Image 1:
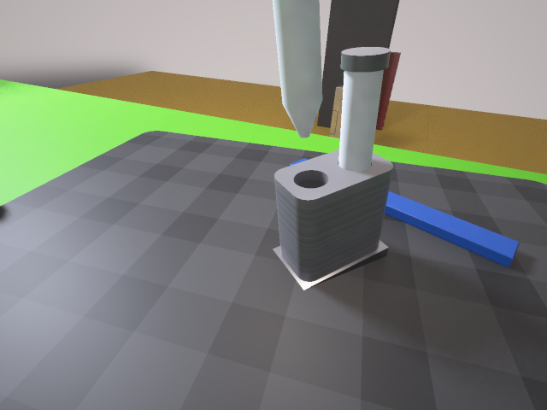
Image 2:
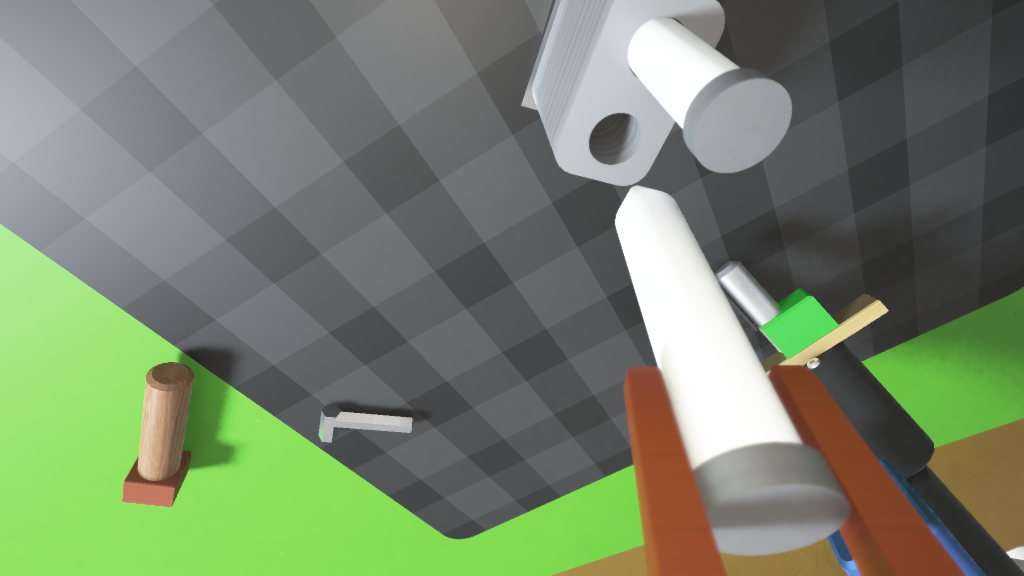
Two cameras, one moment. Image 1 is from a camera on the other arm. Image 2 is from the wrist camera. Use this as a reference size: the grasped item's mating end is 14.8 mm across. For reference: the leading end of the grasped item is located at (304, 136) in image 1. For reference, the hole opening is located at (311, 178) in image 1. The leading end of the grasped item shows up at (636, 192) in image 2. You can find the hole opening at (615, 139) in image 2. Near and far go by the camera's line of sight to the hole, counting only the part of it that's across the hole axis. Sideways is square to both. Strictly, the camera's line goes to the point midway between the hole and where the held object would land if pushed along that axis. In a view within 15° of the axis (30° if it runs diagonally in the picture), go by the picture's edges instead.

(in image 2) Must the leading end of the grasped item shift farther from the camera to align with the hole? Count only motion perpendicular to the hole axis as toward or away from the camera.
No
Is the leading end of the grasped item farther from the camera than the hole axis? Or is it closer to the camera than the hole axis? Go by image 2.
Farther
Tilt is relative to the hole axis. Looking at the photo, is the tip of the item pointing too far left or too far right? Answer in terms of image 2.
It's pointing too far right.
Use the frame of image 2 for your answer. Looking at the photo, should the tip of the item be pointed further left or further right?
It should be pointed further left.
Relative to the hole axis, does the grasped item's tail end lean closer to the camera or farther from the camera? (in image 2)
Closer
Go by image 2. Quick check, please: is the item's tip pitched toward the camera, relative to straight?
No
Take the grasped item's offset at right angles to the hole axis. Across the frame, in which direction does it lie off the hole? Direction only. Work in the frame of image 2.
left
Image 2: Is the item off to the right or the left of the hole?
It's off to the left.
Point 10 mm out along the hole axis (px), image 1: (310, 158)
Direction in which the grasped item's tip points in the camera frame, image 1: [0.12, 0.86, 0.50]
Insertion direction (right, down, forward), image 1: [0.08, 0.80, 0.59]
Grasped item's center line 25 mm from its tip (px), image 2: (658, 246)
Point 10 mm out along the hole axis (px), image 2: (625, 155)
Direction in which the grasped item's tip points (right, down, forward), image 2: [0.01, -0.63, 0.78]
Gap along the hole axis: 21.6 mm
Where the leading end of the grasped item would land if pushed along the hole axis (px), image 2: (614, 153)
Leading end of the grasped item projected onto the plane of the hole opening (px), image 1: (305, 183)
